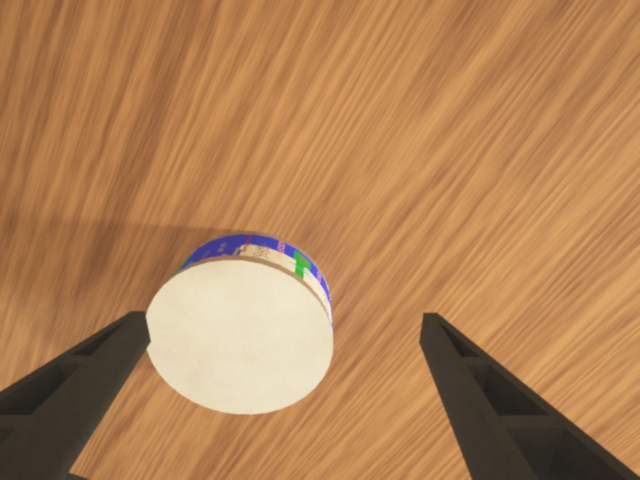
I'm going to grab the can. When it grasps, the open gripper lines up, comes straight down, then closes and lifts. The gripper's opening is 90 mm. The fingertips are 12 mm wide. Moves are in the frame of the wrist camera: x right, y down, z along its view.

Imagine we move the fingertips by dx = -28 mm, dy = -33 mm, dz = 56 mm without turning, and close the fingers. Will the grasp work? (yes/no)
no
